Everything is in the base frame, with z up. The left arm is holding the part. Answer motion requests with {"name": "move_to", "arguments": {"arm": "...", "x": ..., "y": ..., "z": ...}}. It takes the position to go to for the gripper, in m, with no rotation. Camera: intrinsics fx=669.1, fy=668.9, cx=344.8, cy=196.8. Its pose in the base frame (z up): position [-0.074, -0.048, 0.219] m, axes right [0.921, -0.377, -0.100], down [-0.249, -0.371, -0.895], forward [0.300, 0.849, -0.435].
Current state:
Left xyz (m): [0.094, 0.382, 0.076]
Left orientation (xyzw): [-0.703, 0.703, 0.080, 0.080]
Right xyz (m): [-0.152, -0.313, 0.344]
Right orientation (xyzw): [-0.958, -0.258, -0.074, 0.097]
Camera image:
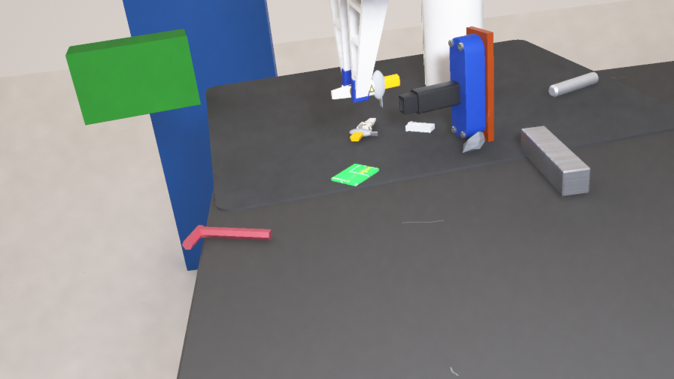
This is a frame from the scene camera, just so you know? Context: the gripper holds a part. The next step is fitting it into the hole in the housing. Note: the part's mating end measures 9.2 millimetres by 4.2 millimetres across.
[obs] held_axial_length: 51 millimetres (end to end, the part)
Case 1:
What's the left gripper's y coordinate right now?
0.382
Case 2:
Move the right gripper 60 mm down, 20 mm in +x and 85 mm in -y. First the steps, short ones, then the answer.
Now at [-0.152, -0.313, 0.344]
Move by [0.020, -0.085, -0.060]
x: -0.152 + 0.020 = -0.132
y: -0.313 - 0.085 = -0.398
z: 0.344 - 0.060 = 0.284
Final answer: {"name": "move_to", "arguments": {"arm": "right", "x": -0.132, "y": -0.398, "z": 0.284}}
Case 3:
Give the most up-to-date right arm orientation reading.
[-0.958, -0.258, -0.074, 0.097]
